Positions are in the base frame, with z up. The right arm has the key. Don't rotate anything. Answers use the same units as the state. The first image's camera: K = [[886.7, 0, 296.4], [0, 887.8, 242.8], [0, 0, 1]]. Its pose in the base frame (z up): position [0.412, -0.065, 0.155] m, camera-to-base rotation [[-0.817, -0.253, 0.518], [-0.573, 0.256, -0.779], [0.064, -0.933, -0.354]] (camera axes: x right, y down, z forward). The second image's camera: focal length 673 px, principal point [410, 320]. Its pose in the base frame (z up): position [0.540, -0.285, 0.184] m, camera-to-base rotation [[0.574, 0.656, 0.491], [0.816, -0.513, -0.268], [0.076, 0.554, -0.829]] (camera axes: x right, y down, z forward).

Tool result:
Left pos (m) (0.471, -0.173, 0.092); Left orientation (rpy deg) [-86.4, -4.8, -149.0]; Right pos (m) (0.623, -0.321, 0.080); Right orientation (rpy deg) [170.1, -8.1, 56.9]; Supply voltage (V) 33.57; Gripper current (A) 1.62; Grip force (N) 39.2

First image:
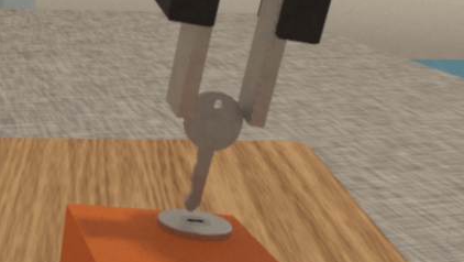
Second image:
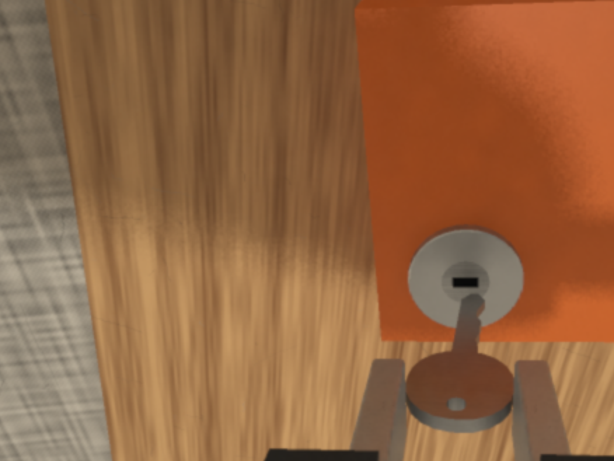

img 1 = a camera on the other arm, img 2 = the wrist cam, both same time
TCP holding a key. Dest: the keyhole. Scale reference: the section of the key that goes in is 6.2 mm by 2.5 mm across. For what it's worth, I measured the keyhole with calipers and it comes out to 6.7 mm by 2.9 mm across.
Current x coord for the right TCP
0.623 m
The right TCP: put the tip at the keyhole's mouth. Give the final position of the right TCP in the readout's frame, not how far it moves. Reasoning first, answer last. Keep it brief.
Now at (0.623, -0.321, 0.080)
Move by (-0.003, 0.000, -0.004)
x: 0.623 - 0.003 = 0.620
y: -0.321 + 0.000 = -0.321
z: 0.080 - 0.004 = 0.076
So: (0.620, -0.321, 0.076)
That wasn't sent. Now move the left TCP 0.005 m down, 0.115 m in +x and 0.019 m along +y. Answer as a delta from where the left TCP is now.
(0.115, 0.019, -0.005)
